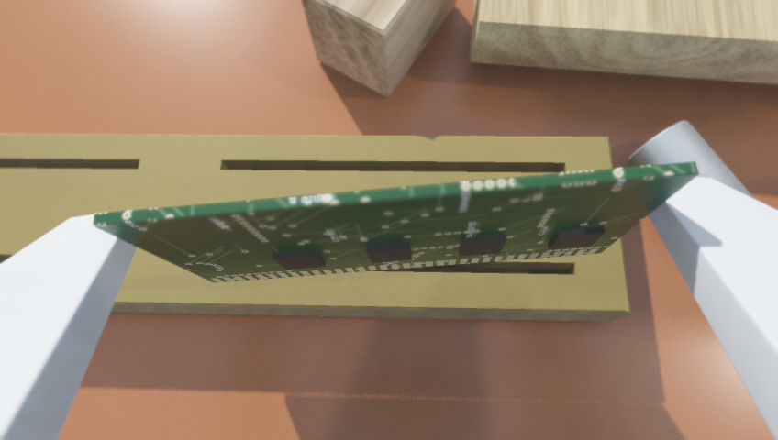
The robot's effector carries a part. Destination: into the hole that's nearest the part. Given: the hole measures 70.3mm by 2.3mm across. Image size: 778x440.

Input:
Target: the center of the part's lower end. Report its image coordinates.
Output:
(402, 264)
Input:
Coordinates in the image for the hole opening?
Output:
(388, 265)
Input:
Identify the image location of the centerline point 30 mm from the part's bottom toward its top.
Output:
(387, 209)
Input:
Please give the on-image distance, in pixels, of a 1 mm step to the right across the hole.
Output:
5.2
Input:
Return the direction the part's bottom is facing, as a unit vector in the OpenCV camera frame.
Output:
[0.09, 0.31, 0.95]
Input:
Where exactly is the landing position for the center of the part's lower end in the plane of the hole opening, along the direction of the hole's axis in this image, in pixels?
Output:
(402, 270)
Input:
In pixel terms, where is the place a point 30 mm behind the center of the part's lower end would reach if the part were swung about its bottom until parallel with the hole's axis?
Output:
(400, 209)
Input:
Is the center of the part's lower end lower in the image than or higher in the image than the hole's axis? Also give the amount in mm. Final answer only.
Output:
Lower, 1.0 mm
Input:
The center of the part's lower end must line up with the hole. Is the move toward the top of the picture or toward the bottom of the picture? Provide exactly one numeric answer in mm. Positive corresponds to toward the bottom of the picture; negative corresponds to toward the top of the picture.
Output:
-1.0
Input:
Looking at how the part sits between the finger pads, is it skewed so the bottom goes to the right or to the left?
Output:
Right
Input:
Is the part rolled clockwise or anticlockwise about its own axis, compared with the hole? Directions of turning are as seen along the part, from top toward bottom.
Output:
Anticlockwise
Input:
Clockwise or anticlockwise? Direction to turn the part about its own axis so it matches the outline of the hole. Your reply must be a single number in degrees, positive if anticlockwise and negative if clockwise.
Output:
-5
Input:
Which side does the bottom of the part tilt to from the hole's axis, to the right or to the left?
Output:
Right
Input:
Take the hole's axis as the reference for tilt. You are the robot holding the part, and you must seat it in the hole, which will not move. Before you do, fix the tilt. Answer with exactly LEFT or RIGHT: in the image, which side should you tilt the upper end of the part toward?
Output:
RIGHT
